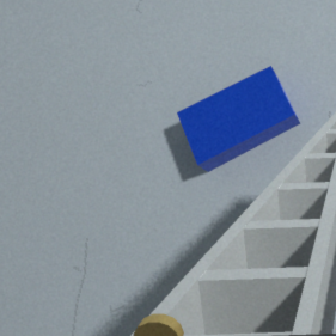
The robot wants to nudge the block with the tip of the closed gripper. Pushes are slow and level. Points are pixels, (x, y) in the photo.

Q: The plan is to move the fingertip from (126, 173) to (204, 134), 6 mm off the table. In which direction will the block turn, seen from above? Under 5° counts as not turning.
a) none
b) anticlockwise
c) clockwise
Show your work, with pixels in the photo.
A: In the photo, it goes mostly right.
The center of mass is at (240, 118).
The push's line passes through the center of mass.
Pushing right, through the center of mass, slides it with almost no turn.
Answer: a
